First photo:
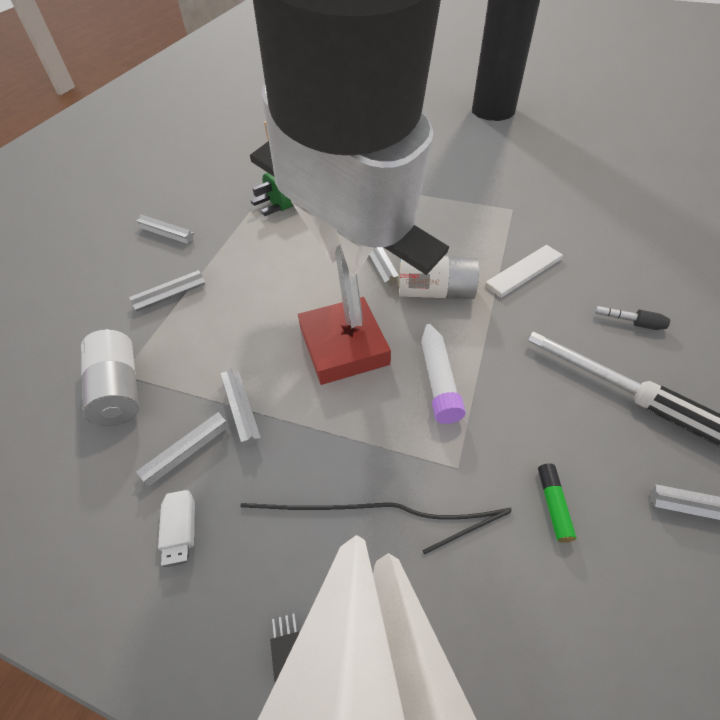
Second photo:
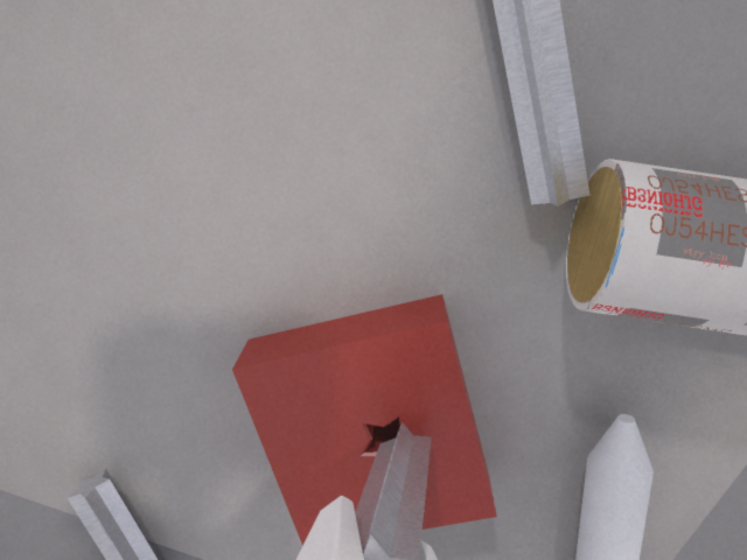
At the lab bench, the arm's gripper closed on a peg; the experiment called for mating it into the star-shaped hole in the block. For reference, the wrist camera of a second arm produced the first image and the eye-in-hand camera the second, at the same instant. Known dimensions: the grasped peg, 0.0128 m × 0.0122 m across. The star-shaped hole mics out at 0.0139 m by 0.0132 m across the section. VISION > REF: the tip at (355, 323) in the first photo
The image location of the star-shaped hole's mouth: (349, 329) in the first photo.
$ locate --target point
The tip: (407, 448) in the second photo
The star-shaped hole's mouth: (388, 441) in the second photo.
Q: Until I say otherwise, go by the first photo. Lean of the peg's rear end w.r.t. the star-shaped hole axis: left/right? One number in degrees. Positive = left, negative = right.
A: 4

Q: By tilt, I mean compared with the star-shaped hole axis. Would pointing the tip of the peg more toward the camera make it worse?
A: Yes

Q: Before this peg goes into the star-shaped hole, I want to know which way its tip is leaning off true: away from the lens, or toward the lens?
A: Toward the lens

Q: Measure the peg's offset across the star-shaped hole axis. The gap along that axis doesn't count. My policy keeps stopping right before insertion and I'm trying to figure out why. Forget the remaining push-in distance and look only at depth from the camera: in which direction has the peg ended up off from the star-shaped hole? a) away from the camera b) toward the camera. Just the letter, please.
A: a

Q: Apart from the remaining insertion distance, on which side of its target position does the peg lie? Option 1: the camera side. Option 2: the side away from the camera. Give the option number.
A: 2

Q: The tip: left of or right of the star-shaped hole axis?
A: right

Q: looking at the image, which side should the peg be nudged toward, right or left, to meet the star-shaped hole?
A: left
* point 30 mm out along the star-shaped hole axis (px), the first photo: (347, 300)
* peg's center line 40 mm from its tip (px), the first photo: (348, 273)
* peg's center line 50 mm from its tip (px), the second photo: (385, 546)
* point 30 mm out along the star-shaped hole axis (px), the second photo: (383, 529)
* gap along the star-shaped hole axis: 4.5 mm
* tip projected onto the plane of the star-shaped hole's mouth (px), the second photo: (407, 437)
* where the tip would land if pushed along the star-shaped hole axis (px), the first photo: (355, 327)

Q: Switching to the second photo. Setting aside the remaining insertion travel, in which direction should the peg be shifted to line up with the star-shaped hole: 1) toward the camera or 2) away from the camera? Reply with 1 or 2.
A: 2

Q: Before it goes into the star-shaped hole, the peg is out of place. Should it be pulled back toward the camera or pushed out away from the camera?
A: Pushed out
